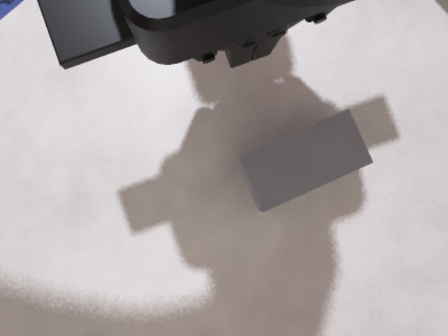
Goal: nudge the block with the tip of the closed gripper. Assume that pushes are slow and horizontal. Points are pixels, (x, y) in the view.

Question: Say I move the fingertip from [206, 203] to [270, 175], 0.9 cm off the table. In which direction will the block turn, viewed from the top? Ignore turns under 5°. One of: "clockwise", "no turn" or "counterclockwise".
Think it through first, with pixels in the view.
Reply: In the view, it goes mostly right.
The center of mass is at [301, 161].
The push's line passes through the center of mass.
Pushing right, through the center of mass, slides it with almost no turn.
Answer: no turn
